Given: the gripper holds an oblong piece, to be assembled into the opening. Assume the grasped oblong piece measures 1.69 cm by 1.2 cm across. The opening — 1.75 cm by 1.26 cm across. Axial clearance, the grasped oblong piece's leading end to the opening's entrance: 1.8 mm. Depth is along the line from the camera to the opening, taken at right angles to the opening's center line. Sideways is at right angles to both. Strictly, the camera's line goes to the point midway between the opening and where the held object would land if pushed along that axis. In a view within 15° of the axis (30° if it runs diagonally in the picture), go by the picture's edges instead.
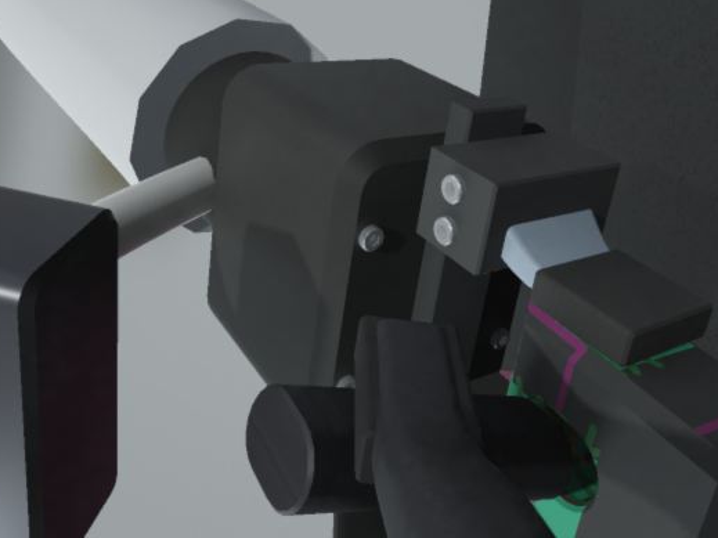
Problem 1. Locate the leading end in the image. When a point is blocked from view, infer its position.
x=532, y=446

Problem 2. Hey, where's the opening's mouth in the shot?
x=551, y=453

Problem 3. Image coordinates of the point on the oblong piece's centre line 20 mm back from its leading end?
x=441, y=446

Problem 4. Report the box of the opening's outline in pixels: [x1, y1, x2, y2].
[514, 402, 594, 507]

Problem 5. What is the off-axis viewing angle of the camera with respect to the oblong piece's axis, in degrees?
40.4 degrees

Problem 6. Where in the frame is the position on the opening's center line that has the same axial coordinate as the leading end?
x=543, y=456

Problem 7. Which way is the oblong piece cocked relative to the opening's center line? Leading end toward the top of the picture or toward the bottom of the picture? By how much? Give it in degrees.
Down, 11.3 degrees

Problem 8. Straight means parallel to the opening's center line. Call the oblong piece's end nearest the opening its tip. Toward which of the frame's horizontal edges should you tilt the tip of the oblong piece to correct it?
Toward the top edge

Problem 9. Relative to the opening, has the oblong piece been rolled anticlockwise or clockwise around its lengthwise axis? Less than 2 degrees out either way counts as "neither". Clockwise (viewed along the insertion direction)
neither

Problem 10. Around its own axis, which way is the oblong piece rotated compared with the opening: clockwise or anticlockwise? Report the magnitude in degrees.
0.0 degrees

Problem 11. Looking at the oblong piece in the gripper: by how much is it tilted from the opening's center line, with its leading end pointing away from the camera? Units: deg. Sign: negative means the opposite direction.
12.9

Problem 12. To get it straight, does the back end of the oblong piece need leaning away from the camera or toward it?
Away from the camera

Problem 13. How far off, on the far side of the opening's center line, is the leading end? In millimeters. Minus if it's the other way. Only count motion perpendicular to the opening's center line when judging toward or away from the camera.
2

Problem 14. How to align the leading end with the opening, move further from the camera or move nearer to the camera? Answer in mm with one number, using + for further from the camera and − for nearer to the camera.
-2

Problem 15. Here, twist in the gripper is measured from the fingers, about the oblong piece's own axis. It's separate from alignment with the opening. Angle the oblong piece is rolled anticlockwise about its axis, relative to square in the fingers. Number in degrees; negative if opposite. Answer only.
0.2
